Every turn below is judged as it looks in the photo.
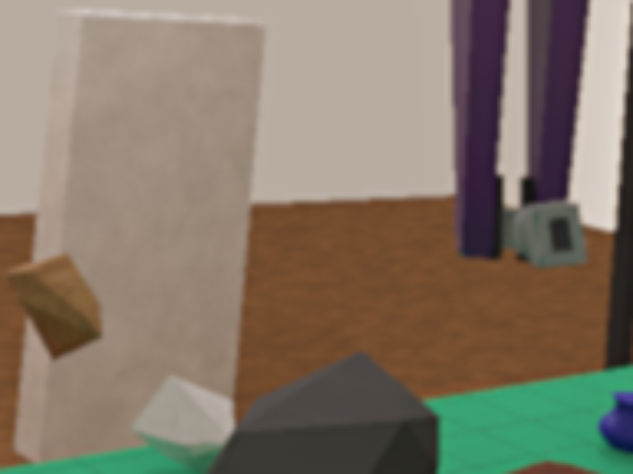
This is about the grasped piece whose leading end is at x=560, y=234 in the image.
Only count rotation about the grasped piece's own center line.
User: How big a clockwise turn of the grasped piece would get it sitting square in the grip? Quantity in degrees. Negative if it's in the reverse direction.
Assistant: 10.6
